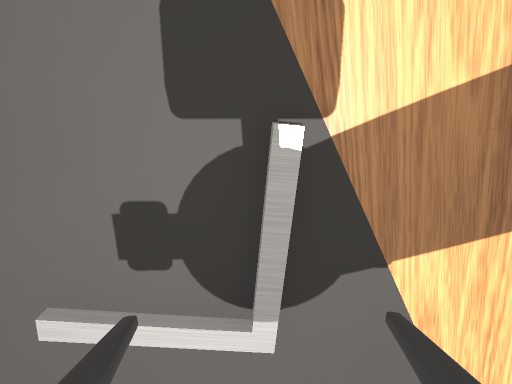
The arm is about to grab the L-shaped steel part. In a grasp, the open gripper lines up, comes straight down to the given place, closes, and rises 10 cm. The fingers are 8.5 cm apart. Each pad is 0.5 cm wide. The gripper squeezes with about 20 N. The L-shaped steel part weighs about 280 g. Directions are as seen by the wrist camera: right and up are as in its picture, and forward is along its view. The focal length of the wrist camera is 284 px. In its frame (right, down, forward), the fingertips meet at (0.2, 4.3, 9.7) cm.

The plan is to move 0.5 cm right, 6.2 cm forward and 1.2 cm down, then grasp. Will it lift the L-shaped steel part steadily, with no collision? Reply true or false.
true
